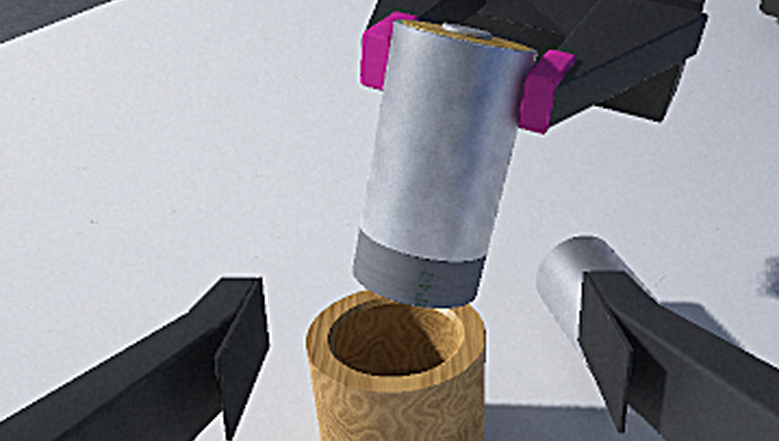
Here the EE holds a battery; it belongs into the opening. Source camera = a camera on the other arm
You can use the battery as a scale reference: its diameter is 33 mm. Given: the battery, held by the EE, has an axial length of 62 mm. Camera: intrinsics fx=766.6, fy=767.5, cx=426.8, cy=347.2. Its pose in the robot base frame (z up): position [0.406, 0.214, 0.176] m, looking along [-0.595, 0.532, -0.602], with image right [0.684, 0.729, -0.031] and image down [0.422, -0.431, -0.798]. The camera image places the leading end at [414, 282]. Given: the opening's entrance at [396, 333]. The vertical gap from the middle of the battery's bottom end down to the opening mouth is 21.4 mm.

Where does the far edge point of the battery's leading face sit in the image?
[410, 259]

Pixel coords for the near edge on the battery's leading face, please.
[420, 308]

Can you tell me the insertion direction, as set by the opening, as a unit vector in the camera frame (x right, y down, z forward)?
[0.03, 0.80, 0.60]

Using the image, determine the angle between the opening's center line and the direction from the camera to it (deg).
54

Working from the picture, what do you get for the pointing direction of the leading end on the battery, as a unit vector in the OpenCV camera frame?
[-0.20, 0.88, 0.44]

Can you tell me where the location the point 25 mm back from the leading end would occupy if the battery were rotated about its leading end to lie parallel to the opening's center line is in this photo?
[410, 193]

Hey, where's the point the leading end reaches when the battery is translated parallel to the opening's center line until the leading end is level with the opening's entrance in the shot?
[418, 347]

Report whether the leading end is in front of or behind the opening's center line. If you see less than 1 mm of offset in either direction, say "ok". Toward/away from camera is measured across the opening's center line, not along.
in front

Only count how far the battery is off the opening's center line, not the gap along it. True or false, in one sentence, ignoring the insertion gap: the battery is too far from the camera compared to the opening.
False, it is not too far from the camera.

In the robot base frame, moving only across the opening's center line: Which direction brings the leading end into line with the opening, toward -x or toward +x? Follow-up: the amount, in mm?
9.3 mm -x

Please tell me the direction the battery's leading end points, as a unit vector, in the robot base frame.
[-0.02, -0.29, -0.96]

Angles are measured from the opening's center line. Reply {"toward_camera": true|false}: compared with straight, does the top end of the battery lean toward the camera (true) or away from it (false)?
{"toward_camera": false}

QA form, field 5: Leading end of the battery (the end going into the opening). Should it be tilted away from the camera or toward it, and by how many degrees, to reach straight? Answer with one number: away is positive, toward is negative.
10°

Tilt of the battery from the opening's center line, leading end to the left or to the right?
left

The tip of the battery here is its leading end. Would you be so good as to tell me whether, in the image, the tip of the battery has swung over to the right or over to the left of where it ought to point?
It has swung 14° over to the left.

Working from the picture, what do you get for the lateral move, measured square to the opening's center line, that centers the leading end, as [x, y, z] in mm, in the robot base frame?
[-9.3, 0.0, 0.0]

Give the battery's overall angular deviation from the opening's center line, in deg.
17
